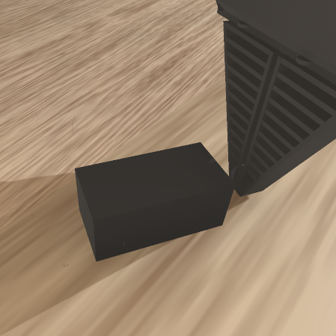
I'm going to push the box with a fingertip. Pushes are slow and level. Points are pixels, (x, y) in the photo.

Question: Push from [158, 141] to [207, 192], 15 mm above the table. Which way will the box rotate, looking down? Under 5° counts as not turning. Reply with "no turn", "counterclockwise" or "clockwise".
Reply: clockwise
